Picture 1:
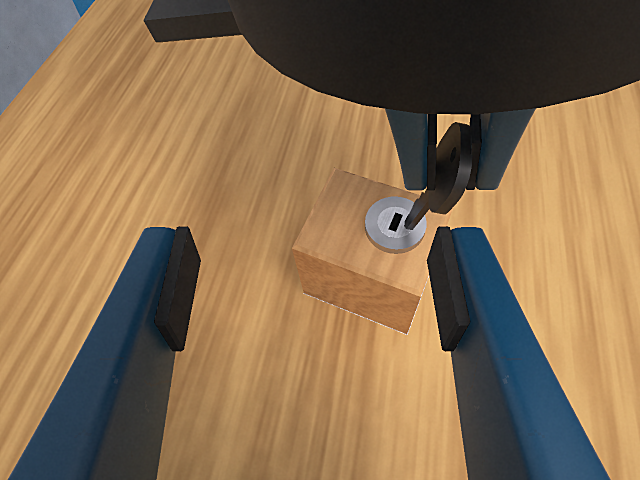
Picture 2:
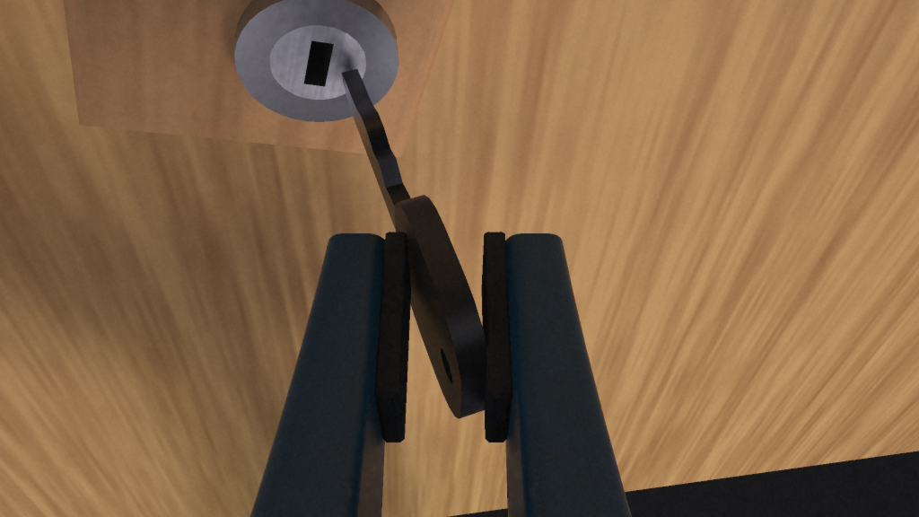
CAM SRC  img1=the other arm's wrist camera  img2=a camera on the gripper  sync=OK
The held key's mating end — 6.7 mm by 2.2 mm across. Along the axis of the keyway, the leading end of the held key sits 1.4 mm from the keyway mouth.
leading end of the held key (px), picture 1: [407, 224]
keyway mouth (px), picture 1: [395, 222]
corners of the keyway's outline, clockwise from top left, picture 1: [395, 212], [403, 215], [395, 232], [388, 229]
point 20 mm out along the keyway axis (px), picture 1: [400, 190]
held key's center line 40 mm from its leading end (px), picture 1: [453, 163]
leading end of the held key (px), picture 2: [350, 76]
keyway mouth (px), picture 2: [318, 64]
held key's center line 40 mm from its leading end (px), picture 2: [448, 330]
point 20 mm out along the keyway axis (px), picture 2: [323, 177]
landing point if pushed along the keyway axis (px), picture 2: [349, 69]
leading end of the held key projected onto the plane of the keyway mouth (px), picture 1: [406, 226]

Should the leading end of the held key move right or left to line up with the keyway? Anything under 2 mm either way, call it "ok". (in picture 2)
left

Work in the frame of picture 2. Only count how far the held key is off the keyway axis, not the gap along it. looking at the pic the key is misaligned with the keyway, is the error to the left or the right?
to the right

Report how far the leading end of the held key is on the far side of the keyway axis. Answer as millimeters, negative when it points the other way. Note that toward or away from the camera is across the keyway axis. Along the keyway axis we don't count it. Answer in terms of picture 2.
1

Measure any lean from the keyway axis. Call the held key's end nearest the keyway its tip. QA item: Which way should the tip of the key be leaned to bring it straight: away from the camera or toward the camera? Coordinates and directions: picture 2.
The tip should be leaned 3° away from the camera.

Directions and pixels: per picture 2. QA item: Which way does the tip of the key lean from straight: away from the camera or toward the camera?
The tip leans 3° toward the camera.

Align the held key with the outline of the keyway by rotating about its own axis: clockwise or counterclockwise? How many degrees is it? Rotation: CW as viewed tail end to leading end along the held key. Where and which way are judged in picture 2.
clockwise, 17 deg

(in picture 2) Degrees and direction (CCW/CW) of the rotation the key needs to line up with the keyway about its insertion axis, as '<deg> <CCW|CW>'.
17 CW

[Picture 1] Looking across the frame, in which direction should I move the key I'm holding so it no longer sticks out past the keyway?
To the left.

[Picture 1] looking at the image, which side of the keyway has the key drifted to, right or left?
right
